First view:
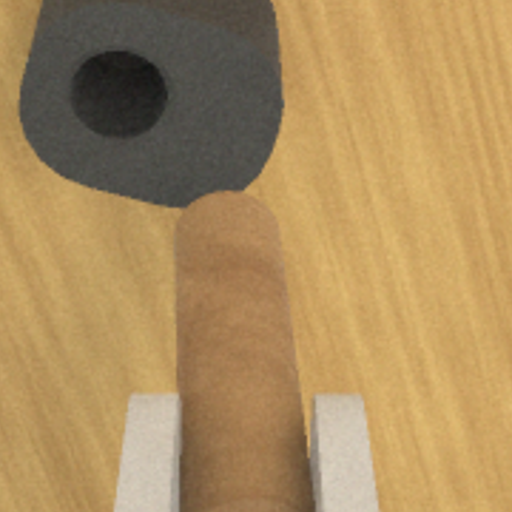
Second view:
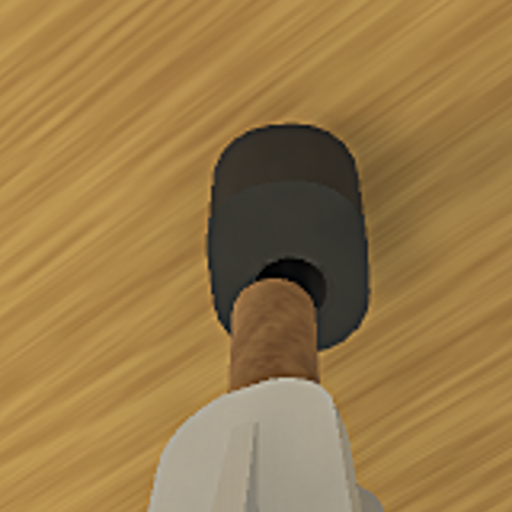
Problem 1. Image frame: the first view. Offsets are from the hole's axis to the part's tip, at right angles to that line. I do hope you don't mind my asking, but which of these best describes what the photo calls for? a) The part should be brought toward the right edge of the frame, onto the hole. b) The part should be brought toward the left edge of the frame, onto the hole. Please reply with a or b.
b
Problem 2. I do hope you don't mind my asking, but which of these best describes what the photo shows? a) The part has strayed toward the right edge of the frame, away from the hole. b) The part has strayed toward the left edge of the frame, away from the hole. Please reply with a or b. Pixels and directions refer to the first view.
a
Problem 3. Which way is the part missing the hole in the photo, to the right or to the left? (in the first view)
It's missing it to the right.
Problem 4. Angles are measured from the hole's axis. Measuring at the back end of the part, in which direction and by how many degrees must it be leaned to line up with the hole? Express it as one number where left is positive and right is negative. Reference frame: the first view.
+2°
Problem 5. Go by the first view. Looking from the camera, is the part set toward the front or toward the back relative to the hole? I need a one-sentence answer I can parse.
It is set toward the back.
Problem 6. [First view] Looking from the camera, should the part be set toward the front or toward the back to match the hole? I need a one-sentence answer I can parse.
It should be set toward the front.
